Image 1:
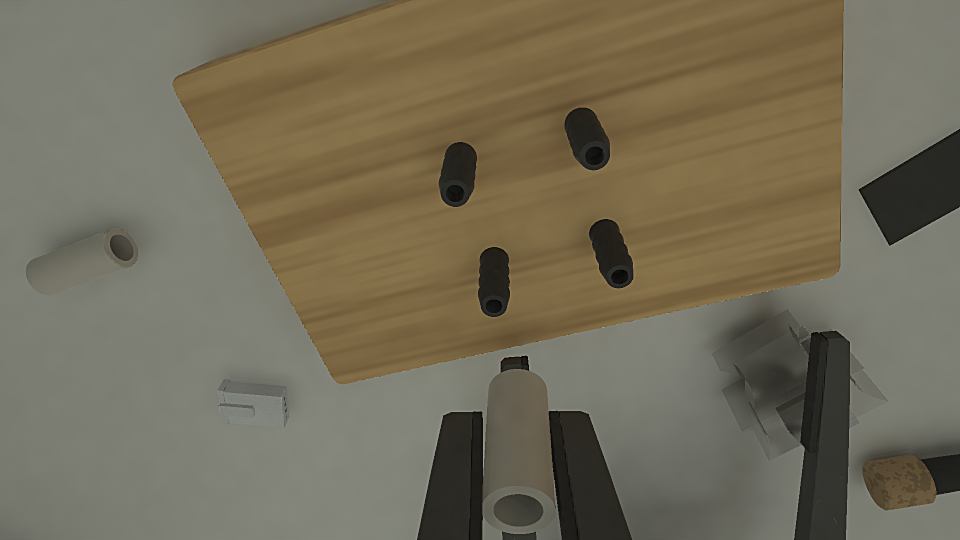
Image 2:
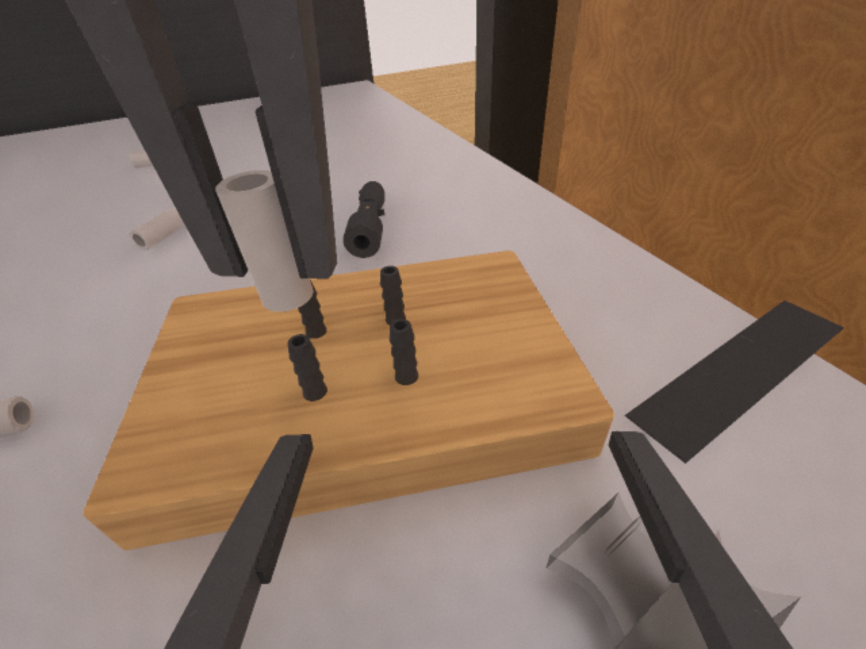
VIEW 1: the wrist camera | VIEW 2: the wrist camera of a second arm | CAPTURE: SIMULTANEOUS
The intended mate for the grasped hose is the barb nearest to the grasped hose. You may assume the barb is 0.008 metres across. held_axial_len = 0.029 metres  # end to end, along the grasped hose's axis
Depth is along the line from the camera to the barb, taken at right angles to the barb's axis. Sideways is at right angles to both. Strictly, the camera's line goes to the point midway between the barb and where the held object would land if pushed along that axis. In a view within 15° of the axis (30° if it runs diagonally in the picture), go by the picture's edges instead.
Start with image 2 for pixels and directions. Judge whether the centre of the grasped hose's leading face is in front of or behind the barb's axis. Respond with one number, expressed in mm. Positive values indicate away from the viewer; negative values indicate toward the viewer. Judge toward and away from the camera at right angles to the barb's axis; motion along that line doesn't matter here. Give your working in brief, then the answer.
Image 2: leading end at (288, 296), barb at (298, 341)
Image 1: leading end at (517, 390), barb at (493, 306)
Let g be the gap along the axis, d the offset away from image 2's camera, and s the offset to the right in image 2
s ≈ 1.1 mm
In image 2 it looks 11.2 mm out along the axis: 0.77 g + 0.64 d = 11.2
In image 1 it looks 17.7 mm out along the axis: 0.56 g - 0.72 d - 0.41 s = 17.7
Solving: g = 21.6 mm, d = -8.4 mm
Answer: -8.4
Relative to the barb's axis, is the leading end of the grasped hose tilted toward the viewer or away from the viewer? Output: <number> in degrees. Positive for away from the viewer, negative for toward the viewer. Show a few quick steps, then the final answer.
If it were straight, the grasped hose would be seen about 56° from end-on
It's seen about 57° from end-on
Its back end leans 57 - 56 = 1° away from the viewer, so its leading end points toward the viewer
Answer: -1
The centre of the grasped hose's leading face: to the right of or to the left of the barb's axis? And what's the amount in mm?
right, 1.1 mm
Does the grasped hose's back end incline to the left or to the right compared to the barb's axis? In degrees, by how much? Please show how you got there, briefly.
Leading end at (288, 296)
20 mm back along its center line: (261, 223)
If it were straight, that would be at (264, 223)
The difference has a component of 2.3 px to the left
At about 4.83 px/mm, that's 2.3 / 4.83 = 0.5 mm
Its back end leans asin(0.5 / 20) = 1° that way, so its leading end points to the right
Answer: left, 1°
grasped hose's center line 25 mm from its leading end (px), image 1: (518, 489)
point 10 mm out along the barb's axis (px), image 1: (493, 331)
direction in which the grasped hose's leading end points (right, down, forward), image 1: [0.05, -0.51, 0.86]
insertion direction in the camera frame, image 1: [0.03, -0.51, 0.86]
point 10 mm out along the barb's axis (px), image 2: (289, 314)
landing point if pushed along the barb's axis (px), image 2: (308, 358)
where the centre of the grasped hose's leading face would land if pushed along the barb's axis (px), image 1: (514, 329)
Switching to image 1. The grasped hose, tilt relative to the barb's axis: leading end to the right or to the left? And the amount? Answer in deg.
right, 2°
